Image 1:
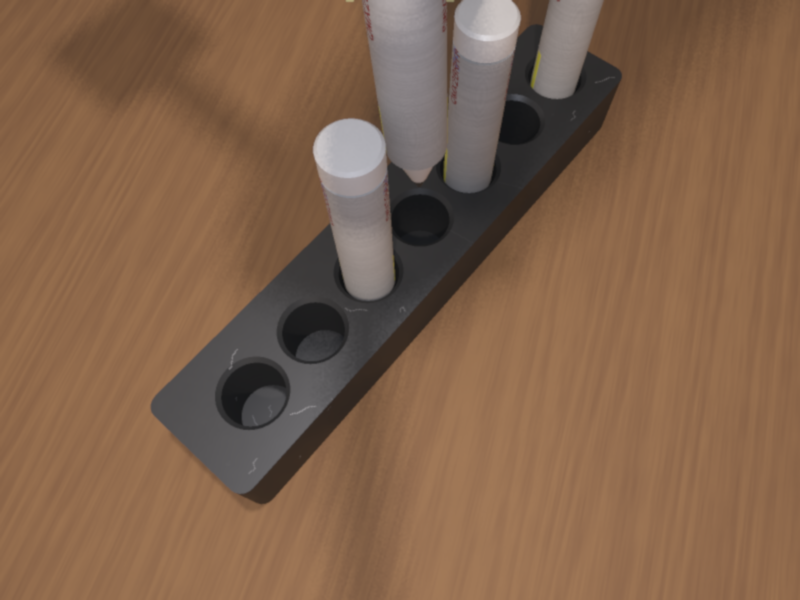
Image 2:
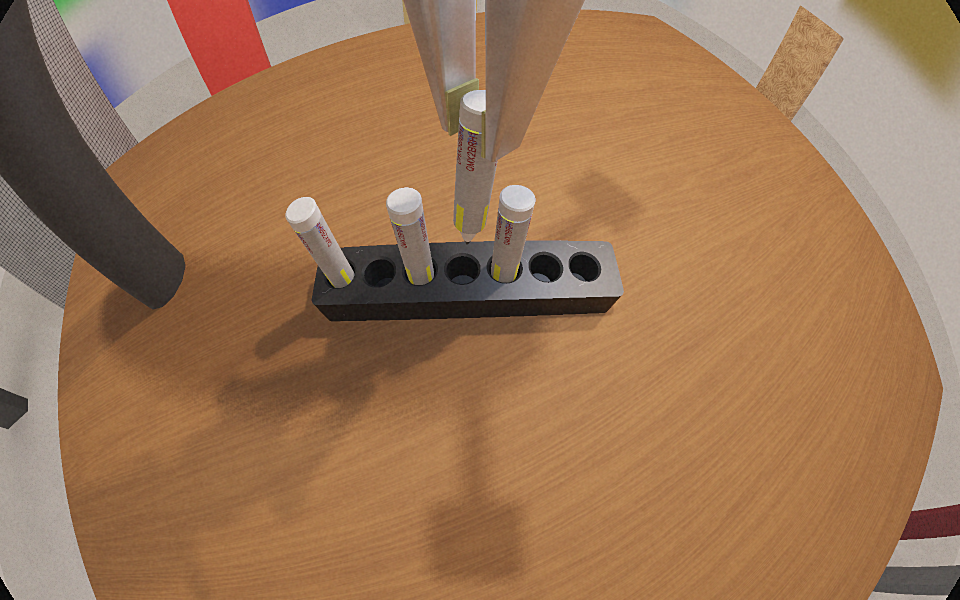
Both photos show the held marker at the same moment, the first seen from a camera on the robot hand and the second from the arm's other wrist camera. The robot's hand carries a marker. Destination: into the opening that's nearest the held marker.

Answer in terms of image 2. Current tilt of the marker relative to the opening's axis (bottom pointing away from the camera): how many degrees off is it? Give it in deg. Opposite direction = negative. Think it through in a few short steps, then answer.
If it were straight, the marker would be seen about 34° from end-on
It's seen about 34° from end-on
Its back end leans 34 - 34 = 0°
Answer: 0

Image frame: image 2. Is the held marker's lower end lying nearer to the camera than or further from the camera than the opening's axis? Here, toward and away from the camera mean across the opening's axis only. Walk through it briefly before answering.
Image 2: bottom at (467, 243), opening at (462, 268)
Image 1: bottom at (419, 184), opening at (420, 216)
Let g be the gap along the axis, d the offset away from image 2's camera, and s the offset to the right in image 2
s ≈ 3.4 mm
In image 2 it looks 15.7 mm out along the axis: 0.5 g + 0.87 d - 0.01 s = 15.7
In image 1 it looks 10.7 mm out along the axis: 0.51 g - 0.55 d - 0.66 s = 10.7
Solving: g = 27.7 mm, d = 2.2 mm
Answer: further

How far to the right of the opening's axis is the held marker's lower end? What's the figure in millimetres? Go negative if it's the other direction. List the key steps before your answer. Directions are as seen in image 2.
Bottom at (467, 243), opening at (462, 268)
Gap along the axis ≈ 27.8 mm
Pushed straight in, it lands at (467, 265)
Its miss has a component of 5.0 px to the right
Scale that way ≈ 1.44 px/mm
Offset = 5.0 / 1.44 = 3.5 mm
Answer: 3.5
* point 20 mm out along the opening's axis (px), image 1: (420, 187)
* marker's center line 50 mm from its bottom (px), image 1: (411, 84)
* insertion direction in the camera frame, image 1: [0.02, 0.40, 0.92]
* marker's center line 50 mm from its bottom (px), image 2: (473, 189)
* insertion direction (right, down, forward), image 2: [-0.03, 0.42, 0.91]
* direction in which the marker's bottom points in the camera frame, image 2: [-0.09, 0.41, 0.91]
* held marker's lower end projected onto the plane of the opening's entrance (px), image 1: (418, 226)
